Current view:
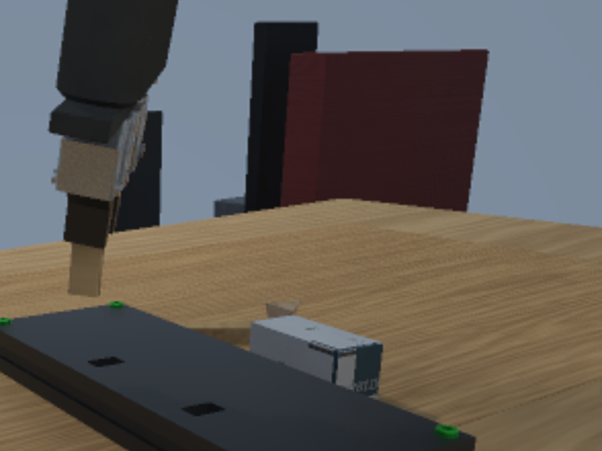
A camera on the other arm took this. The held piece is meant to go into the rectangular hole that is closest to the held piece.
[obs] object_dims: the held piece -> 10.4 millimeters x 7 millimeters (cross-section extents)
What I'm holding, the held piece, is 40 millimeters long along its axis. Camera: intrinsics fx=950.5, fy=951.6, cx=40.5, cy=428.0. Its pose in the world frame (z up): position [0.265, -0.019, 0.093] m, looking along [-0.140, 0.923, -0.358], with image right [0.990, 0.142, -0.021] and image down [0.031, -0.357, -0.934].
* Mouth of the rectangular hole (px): [106, 361]
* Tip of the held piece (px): [84, 294]
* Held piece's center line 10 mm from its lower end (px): [86, 265]
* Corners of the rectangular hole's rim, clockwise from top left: [85, 361], [114, 356], [126, 362], [97, 367]
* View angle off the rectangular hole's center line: 73 deg
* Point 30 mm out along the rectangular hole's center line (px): [106, 278]
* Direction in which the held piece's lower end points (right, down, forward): [-0.08, 0.95, 0.31]
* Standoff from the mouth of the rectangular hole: 2.54 cm
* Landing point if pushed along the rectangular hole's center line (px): [84, 365]
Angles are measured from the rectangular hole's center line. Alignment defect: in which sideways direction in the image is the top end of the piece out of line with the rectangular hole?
Right
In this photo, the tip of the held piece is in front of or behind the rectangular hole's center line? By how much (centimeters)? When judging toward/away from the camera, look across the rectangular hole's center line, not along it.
Hard to tell from this view: probably between 1.10 cm in front and 0.00 cm. I'd look again from closer, or from another side.
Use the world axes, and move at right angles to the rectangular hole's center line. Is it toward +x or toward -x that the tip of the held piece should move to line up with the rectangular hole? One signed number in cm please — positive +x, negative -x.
0.73
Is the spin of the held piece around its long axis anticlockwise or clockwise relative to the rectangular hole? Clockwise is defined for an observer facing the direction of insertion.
Clockwise
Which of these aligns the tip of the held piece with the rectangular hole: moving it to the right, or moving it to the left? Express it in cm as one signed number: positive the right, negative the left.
0.77
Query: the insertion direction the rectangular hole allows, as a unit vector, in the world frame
[0.00, 0.00, -1.00]
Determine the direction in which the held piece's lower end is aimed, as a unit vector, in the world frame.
[-0.09, -0.06, -0.99]
